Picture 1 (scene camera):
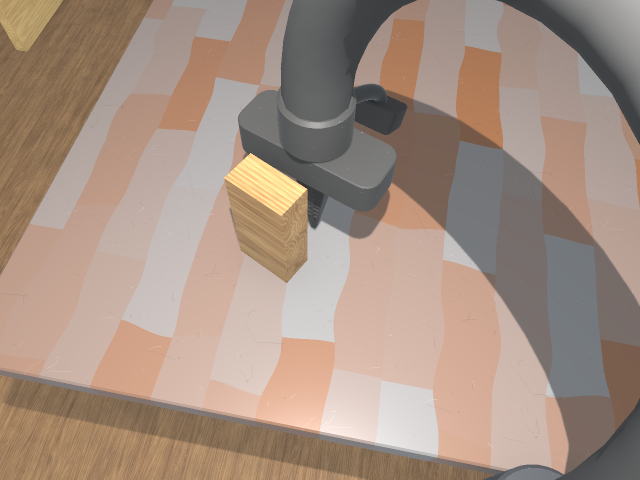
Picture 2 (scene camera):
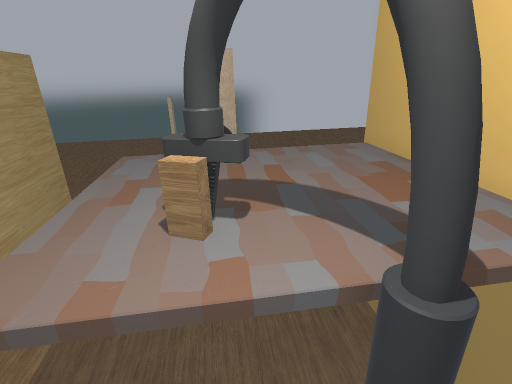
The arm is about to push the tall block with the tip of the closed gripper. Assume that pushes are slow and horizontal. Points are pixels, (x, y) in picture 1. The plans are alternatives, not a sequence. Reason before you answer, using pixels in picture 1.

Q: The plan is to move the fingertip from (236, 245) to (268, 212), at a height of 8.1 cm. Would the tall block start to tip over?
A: Center of mass: (270, 223)
The push is 8.1 cm up, and the edge of the base is 1.7 cm past the center of mass.
Tipping takes table friction over about 0.2, and most tables have more.
Answer: Yes

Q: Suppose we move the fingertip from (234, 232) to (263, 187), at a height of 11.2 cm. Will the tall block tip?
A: Center of mass: (270, 223)
The push is 11.2 cm up, and the edge of the base is 1.7 cm past the center of mass.
Tipping takes table friction over about 0.2, and most tables have more.
Answer: Yes.
